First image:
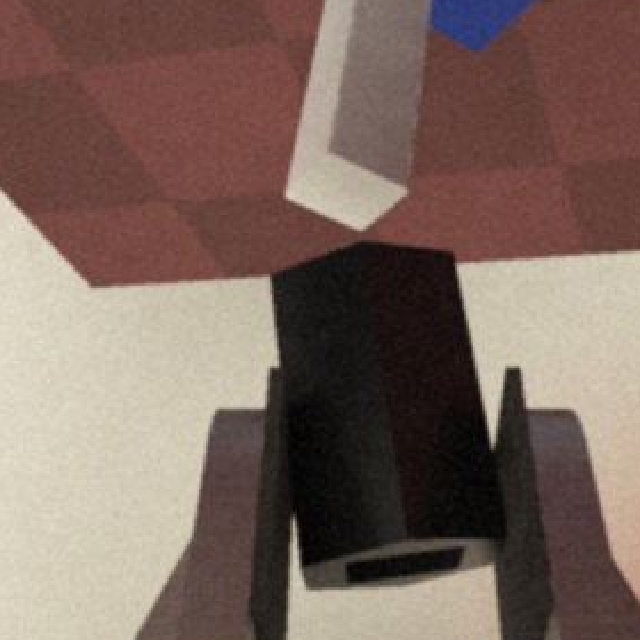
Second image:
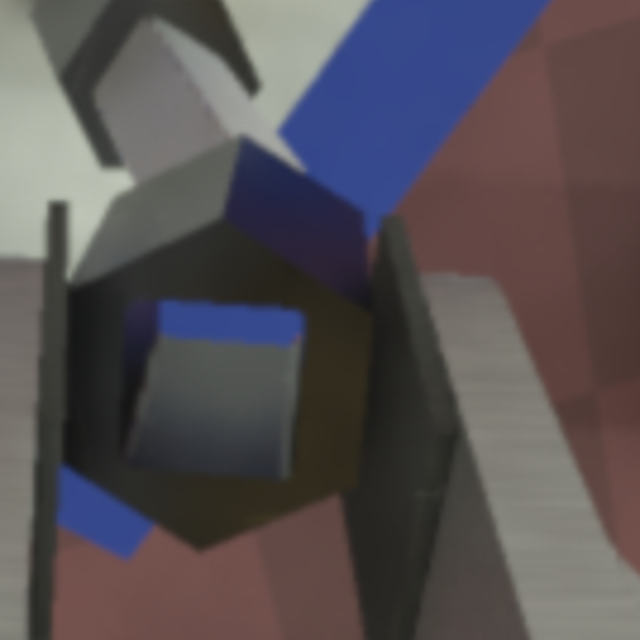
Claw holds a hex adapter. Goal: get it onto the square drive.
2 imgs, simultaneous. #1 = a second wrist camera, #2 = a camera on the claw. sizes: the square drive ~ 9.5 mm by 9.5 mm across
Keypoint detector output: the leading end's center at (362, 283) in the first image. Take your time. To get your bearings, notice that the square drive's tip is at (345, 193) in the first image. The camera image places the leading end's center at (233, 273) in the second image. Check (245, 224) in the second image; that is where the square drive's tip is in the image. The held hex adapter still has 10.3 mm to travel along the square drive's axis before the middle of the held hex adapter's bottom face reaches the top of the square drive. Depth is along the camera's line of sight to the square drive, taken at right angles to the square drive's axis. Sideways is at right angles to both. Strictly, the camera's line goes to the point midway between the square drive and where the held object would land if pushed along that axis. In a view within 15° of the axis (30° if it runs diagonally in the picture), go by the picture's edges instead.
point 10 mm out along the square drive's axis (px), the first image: (331, 277)
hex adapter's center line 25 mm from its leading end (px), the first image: (402, 551)
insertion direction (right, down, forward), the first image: [0.13, -0.80, 0.59]
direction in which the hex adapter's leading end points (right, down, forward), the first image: [-0.13, -0.86, 0.49]
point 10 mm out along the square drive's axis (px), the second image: (274, 273)
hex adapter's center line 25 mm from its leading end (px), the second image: (211, 384)
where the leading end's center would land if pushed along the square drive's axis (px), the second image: (205, 222)
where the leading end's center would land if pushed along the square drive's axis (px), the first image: (375, 197)
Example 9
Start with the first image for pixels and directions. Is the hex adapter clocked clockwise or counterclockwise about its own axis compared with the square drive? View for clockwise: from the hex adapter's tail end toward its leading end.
counterclockwise
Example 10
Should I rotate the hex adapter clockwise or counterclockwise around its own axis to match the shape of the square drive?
clockwise
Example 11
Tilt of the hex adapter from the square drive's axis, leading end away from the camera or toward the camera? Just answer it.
toward
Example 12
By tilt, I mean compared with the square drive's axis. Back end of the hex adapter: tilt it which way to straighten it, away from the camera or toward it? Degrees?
Toward the camera, 5.3°
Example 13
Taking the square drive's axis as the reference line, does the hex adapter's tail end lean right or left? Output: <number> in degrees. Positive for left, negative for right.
-15.4
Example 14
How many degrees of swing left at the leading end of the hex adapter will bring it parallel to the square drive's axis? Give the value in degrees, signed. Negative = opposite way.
-15.4
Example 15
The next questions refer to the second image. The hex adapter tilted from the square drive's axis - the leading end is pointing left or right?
right
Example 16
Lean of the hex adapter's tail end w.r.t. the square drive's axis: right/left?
left
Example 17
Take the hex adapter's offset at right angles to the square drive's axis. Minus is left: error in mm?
-2 mm
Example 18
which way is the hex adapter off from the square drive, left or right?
left
